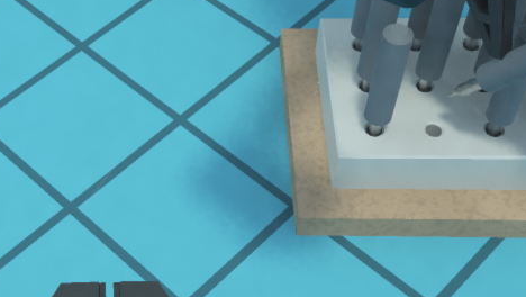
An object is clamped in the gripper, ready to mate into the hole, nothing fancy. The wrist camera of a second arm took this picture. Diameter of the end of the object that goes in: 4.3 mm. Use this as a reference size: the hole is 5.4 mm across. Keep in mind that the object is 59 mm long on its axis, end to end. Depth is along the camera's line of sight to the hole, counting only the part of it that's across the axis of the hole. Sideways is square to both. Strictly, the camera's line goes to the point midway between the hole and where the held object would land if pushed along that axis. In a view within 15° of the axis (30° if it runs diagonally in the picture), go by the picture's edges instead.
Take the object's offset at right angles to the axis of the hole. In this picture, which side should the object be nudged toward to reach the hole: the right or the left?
It should be nudged toward the left.
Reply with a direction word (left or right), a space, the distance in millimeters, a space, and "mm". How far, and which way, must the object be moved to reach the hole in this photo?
left 1 mm
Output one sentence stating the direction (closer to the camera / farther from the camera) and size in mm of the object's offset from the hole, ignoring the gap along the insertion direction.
The object is 3 mm farther from the camera.
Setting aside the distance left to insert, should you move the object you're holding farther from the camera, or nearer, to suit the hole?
Nearer
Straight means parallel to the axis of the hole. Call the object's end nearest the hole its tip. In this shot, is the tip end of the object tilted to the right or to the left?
It's tilted to the left.
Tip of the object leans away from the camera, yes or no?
Yes
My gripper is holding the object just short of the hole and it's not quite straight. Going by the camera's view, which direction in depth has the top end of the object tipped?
Toward the camera
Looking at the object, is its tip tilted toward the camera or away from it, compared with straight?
away
